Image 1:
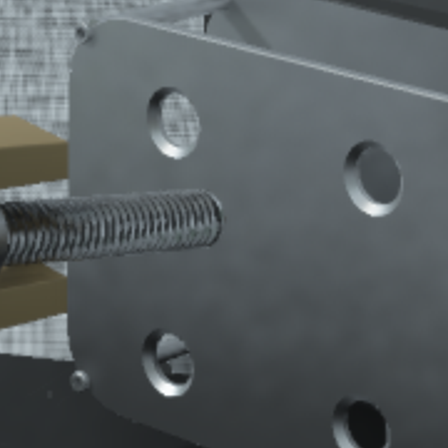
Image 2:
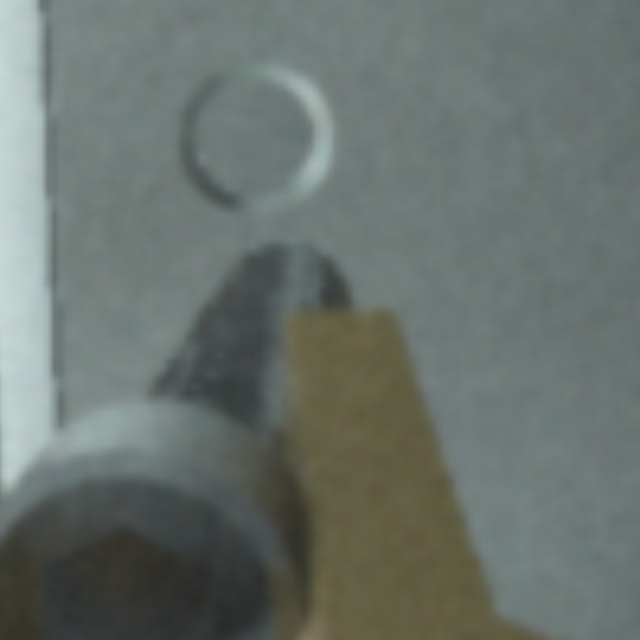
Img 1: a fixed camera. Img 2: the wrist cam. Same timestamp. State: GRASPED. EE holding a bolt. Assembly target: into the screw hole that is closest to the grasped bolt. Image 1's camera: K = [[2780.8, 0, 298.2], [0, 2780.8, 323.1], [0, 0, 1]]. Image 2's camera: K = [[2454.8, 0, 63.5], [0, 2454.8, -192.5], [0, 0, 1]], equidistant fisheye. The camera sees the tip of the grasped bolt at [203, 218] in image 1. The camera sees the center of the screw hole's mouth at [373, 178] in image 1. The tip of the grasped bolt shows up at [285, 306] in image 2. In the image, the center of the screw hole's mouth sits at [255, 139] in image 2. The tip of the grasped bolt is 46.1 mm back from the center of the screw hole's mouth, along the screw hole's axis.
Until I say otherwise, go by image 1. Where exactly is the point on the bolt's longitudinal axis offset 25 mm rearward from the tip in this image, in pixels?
[119, 225]

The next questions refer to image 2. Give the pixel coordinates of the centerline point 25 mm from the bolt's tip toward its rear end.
[248, 380]

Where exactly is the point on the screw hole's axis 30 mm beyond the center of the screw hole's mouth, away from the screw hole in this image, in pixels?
[273, 199]

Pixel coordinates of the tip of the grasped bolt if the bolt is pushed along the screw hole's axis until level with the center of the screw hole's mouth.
[256, 195]

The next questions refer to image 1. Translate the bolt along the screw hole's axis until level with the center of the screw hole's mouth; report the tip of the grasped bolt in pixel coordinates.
[351, 171]

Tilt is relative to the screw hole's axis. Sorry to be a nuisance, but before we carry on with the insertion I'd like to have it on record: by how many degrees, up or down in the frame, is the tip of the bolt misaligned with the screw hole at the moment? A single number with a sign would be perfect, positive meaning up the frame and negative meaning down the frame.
-8.2°

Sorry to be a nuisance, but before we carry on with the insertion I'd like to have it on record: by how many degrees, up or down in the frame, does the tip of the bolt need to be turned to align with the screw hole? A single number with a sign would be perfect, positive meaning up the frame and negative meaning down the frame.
+8.2°

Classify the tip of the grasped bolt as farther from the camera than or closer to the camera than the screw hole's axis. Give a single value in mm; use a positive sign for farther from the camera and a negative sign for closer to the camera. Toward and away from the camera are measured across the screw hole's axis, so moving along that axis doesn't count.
5.2

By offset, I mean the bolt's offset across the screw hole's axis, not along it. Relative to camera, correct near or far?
Near

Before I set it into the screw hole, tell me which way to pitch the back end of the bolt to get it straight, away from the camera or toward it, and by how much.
Away from the camera by 6.1°

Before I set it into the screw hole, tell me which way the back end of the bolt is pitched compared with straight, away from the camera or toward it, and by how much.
Toward the camera by 6.1°
